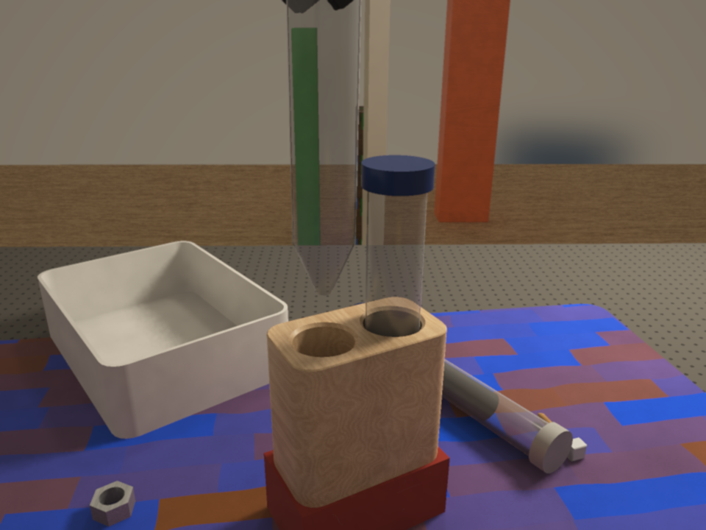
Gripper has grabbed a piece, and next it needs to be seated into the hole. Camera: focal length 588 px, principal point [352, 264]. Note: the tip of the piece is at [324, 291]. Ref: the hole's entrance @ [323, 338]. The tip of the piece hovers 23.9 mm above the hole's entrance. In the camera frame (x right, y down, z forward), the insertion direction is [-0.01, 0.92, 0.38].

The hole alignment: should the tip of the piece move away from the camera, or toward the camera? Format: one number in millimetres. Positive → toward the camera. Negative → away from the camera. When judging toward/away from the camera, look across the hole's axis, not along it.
-1.2
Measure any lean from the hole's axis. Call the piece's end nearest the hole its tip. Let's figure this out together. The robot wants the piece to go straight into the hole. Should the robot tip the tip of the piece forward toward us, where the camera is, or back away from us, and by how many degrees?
Forward toward us, 2 degrees.
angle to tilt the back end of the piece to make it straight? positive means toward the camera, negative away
-2°
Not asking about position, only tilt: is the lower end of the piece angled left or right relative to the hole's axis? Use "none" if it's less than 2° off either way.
none
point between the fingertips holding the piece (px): [328, 4]
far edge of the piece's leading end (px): [323, 288]
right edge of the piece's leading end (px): [331, 291]
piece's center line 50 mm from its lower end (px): [324, 180]
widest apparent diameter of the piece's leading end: 15 px
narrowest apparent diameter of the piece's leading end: 7 px
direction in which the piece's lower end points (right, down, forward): [-0.02, 0.91, 0.42]
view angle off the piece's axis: 63°
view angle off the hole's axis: 60°
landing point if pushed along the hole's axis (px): [324, 339]
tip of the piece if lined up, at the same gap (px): [322, 290]
